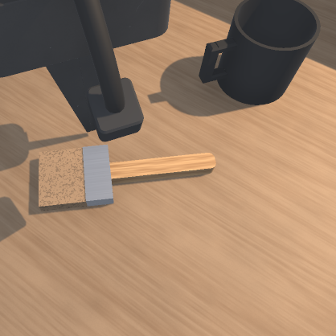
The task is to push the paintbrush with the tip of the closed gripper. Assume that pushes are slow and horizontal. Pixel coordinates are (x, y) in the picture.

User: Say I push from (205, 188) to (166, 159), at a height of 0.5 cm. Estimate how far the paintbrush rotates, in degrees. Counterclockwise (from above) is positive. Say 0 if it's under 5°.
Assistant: 12
